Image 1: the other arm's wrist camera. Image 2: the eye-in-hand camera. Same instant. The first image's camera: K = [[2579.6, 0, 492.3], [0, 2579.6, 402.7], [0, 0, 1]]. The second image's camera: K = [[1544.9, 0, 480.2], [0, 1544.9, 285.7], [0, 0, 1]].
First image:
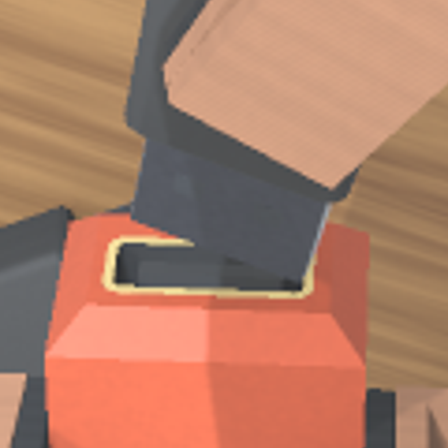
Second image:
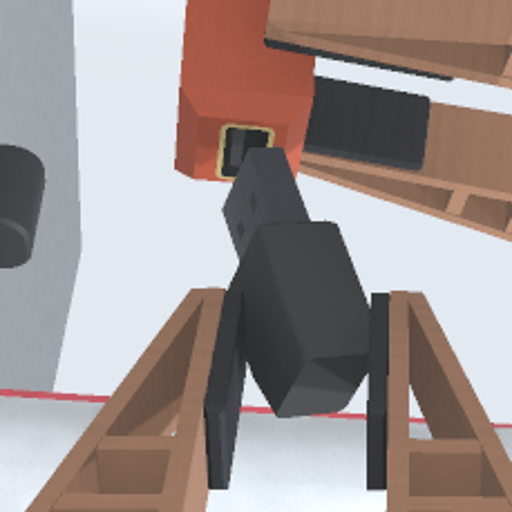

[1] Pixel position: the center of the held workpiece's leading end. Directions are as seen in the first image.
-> (225,228)
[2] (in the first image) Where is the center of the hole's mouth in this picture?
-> (210,267)
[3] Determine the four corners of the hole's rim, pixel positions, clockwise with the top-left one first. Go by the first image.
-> (118,242), (305,249), (303,293), (111,286)
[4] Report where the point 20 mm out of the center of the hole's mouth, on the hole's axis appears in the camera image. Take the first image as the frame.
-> (208,3)
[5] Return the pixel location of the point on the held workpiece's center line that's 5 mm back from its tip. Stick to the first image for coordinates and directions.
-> (237,182)
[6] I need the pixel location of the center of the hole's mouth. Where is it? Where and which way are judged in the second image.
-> (244,154)
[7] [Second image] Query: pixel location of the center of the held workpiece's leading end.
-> (251,178)
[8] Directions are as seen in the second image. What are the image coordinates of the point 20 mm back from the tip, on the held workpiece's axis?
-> (299,312)
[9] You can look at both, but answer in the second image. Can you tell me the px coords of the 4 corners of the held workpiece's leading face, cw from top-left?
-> (248,145), (283,145), (254,208), (220,209)
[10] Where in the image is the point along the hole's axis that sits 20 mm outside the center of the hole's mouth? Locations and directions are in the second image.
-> (235,303)
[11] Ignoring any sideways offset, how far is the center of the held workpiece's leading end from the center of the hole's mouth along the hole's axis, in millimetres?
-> 4 mm
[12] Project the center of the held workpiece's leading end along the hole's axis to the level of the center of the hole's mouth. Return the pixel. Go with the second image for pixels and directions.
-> (253,150)
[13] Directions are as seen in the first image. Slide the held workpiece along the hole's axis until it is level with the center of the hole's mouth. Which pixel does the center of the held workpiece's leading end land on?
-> (225,276)
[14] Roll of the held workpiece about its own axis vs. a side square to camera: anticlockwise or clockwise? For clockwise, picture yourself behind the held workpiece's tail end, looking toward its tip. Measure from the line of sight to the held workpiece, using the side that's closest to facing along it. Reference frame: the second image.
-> clockwise
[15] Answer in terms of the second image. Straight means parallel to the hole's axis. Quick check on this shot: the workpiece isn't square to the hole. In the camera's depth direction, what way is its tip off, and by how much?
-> Away from the camera, 10°
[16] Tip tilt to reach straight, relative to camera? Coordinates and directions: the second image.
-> 10° toward the camera.
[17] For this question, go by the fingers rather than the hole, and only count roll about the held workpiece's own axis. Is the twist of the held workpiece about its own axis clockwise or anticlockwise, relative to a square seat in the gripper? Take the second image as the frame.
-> clockwise
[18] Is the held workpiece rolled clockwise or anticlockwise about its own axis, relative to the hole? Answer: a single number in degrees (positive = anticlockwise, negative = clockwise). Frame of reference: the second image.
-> -14
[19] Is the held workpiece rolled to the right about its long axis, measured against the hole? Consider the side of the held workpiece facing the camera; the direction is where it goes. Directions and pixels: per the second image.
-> yes
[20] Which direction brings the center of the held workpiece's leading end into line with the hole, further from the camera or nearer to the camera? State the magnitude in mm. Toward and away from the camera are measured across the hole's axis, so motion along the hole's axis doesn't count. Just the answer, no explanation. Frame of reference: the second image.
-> further, 1 mm
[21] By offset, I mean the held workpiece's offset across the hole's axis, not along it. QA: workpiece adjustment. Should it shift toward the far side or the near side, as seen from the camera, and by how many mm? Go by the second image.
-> Far side, 1 mm
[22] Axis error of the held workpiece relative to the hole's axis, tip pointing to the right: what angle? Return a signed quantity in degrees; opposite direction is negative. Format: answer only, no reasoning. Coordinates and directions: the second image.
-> -19
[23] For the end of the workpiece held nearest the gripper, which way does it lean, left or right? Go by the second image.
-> right
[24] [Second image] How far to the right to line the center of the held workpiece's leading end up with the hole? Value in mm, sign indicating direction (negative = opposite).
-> -1
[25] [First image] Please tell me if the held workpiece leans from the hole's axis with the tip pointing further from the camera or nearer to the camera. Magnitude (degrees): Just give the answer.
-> further, 19 deg
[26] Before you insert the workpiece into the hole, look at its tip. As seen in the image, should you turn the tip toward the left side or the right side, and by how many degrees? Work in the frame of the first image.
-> The right side, 9 degrees
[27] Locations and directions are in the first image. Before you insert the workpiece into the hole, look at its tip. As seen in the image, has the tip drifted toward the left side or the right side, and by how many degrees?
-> The left side, 9 degrees
